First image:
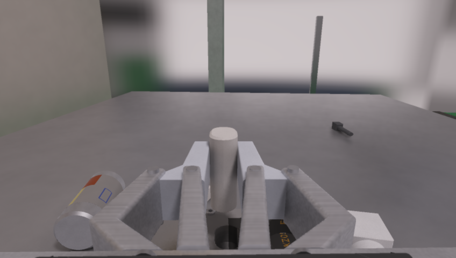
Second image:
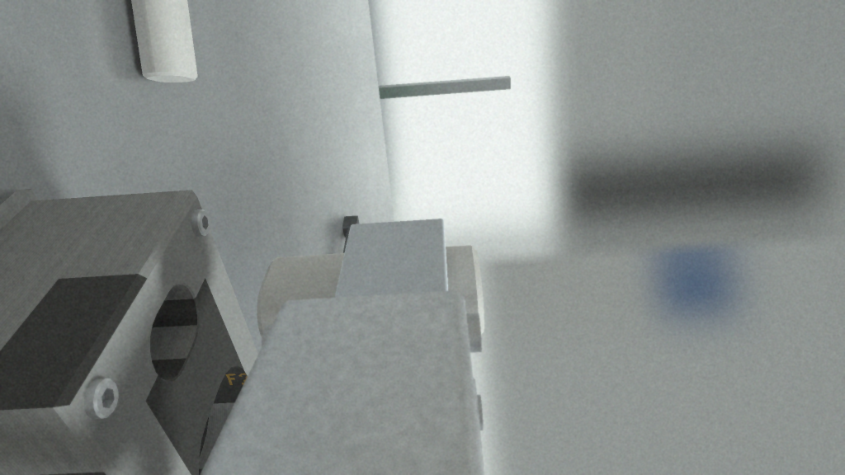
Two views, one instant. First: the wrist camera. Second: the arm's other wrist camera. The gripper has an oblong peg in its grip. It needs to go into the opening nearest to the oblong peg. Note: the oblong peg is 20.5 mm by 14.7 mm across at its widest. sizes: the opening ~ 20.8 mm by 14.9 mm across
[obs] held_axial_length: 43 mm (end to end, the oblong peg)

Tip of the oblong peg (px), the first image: [223, 203]
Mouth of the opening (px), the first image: [227, 236]
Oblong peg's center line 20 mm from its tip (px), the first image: [223, 171]
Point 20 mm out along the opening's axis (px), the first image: [227, 206]
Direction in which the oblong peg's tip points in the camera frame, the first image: [0.00, 0.96, 0.29]
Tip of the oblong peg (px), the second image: [271, 302]
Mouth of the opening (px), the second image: [176, 330]
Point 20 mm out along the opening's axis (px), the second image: [273, 325]
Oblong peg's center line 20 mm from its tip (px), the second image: [367, 296]
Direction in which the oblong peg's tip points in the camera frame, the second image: [-1.00, 0.06, 0.04]
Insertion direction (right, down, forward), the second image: [-1.00, 0.06, 0.04]
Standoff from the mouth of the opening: 19.0 mm
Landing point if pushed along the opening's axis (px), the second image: [181, 307]
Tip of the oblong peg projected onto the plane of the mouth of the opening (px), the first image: [223, 231]
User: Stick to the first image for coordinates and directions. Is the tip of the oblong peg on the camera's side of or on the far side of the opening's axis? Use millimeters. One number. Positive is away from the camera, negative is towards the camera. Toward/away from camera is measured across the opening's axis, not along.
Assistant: 4.4
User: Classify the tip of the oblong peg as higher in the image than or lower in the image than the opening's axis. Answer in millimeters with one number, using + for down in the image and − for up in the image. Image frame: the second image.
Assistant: -4.6
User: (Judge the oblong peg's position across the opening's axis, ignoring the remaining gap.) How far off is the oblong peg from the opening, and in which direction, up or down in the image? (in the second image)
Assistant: 4.6 mm up
